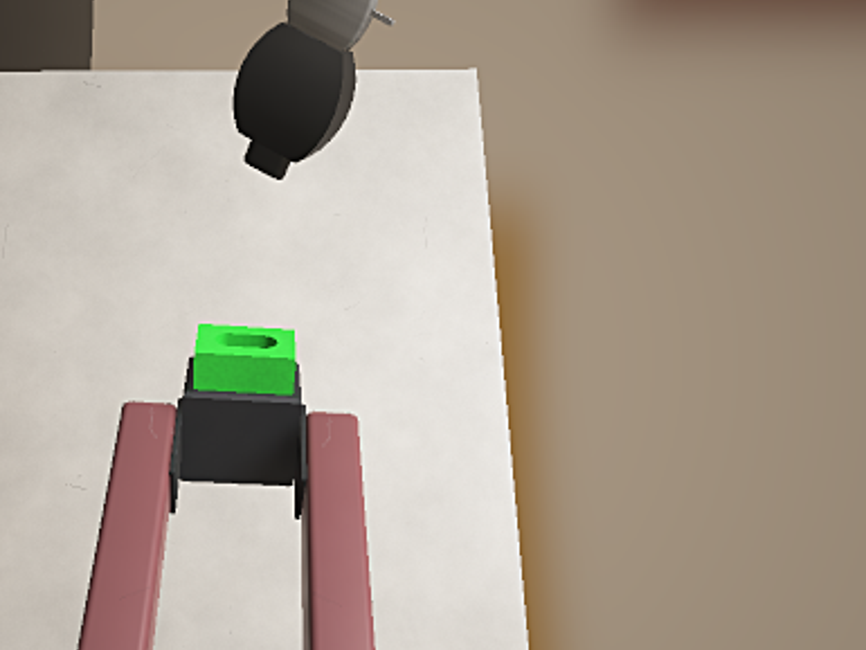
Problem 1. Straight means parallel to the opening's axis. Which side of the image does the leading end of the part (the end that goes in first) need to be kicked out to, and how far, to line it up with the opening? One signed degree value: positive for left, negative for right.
-18°
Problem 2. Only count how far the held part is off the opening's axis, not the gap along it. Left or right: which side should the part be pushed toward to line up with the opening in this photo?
left
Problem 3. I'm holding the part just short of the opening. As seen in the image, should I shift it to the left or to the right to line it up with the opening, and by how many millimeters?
To the left, 1 mm
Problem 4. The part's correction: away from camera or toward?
Toward the camera.
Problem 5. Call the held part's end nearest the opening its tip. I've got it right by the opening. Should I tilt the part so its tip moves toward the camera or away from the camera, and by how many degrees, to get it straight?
Tip toward the camera, 3°
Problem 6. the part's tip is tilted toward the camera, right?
no
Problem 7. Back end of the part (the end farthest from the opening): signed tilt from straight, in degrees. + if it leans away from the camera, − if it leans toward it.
-3°
